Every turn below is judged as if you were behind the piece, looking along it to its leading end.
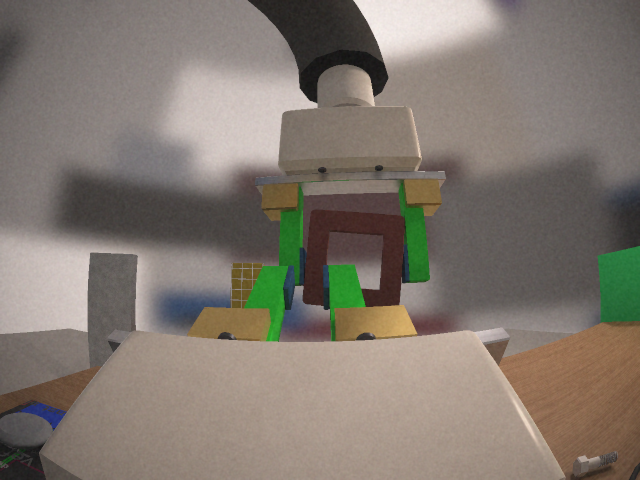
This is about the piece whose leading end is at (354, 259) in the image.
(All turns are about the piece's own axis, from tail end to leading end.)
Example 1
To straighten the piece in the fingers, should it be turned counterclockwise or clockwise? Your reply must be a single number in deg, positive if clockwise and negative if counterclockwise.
+6

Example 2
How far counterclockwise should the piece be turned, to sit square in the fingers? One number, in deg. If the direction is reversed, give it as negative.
-6
